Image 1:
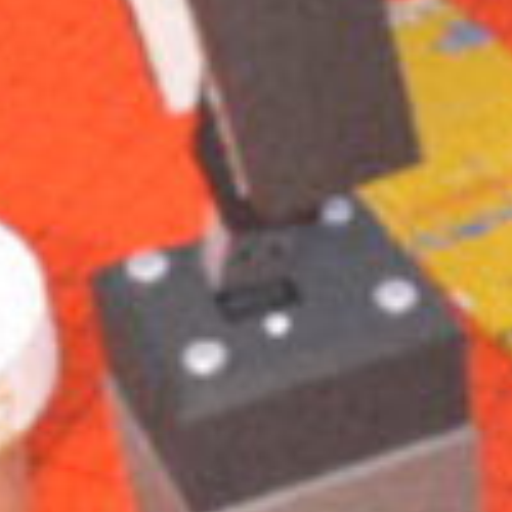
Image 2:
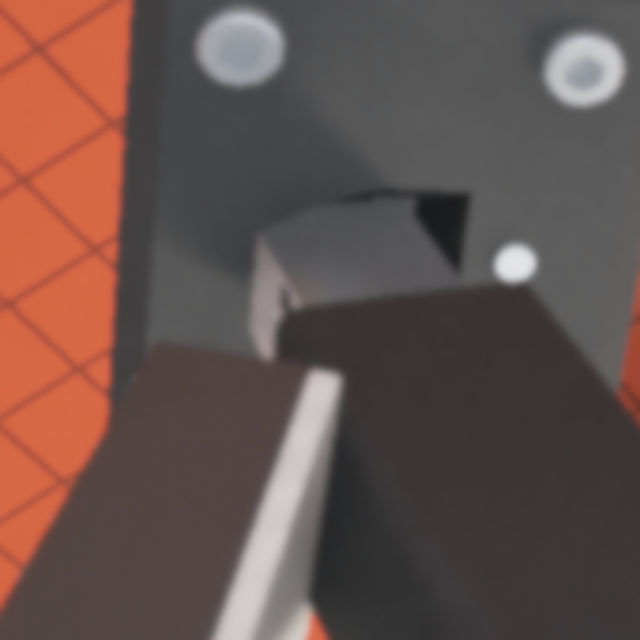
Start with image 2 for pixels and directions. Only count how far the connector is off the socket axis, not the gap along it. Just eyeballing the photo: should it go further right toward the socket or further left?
It should go further right.

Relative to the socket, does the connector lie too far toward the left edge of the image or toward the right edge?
It lies too far toward the left edge.

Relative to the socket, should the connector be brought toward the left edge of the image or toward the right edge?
It should be brought toward the right edge.

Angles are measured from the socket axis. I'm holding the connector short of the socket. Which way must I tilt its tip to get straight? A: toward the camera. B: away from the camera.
A

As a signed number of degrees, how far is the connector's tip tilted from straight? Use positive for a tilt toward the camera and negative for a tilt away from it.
-7°

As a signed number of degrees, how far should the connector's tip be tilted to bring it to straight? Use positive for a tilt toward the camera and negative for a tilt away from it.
+7°

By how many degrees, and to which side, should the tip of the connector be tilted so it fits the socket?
17° to the right

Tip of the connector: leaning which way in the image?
Left

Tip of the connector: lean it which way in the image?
Right
